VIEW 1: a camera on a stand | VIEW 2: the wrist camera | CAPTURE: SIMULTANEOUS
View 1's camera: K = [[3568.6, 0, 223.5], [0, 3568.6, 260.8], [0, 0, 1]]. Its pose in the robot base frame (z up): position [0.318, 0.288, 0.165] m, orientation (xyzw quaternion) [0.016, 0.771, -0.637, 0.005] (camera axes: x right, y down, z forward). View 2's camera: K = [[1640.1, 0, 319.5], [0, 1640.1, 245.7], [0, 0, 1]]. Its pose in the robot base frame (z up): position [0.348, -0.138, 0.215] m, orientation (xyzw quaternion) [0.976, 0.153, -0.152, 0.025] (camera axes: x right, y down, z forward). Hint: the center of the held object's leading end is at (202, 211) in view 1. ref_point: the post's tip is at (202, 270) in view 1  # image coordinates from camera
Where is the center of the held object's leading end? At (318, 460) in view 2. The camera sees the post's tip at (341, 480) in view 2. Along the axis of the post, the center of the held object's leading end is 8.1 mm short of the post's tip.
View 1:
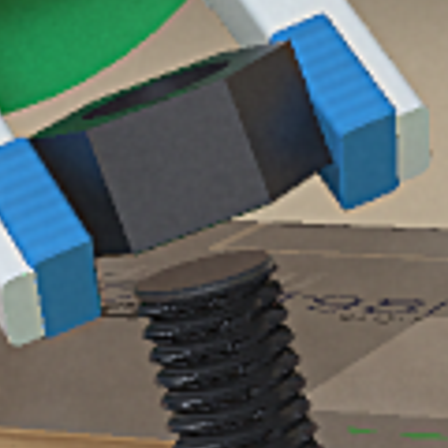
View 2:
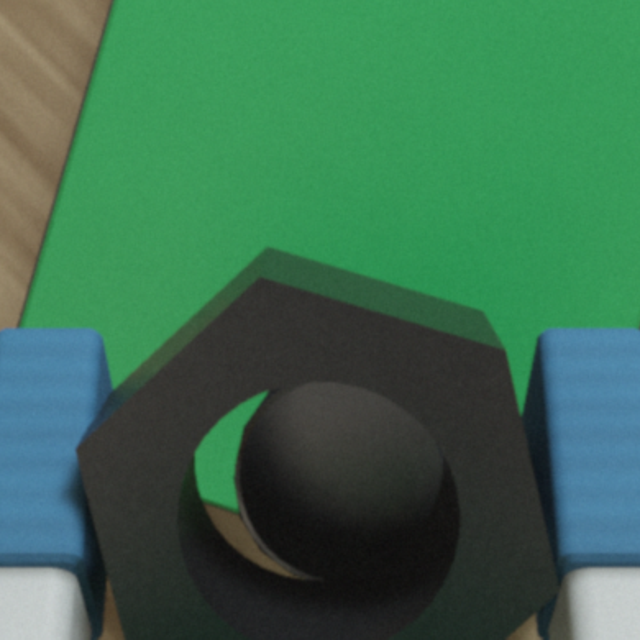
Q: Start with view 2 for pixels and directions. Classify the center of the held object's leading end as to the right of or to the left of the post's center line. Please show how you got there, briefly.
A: Leading end at (318, 460), post at (341, 480)
Gap along the axis ≈ 8.1 mm
Pushed straight on, it lands at (328, 442)
Its miss has a component of 12.5 px left
Scale that way ≈ 11.29 px/mm
Offset = 12.5 / 11.29 = 1.1 mm
Answer: left
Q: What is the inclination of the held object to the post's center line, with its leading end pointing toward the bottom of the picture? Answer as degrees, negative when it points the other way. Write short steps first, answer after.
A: Leading end at (318, 460)
10 mm back along its center line: (318, 493)
If it were straight, that would be at (305, 485)
The difference has a component of 8.0 px toward the bottom of the picture
At about 12.79 px/mm, that's 8.0 / 12.79 = 0.6 mm
Its rear end leans asin(0.6 / 10) = 3° that way, so its leading end points toward the top of the picture
Answer: -3
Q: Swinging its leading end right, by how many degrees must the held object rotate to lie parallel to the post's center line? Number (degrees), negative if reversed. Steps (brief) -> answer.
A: Leading end at (318, 460)
10 mm back along its center line: (318, 493)
If it were straight, that would be at (305, 485)
The difference has a component of 13.3 px right
At about 12.88 px/mm, that's 13.3 / 12.88 = 1.0 mm
Its rear end leans asin(1.0 / 10) = 6° that way, so its leading end points left
Answer: +6
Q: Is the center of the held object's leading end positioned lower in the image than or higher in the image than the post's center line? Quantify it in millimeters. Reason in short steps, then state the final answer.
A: Leading end at (318, 460), post at (341, 480)
Gap along the axis ≈ 8.1 mm
Pushed straight on, it lands at (328, 442)
Its miss has a component of 38.3 px toward the top of the picture
Scale that way ≈ 11.21 px/mm
Offset = 38.3 / 11.21 = 3.4 mm
Answer: higher, 3.4 mm
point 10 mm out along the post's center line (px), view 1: (183, 197)
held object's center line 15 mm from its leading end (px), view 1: (161, 104)
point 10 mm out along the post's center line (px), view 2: (330, 506)
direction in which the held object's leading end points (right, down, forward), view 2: [0.00, -0.13, 0.99]
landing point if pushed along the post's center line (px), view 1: (217, 271)
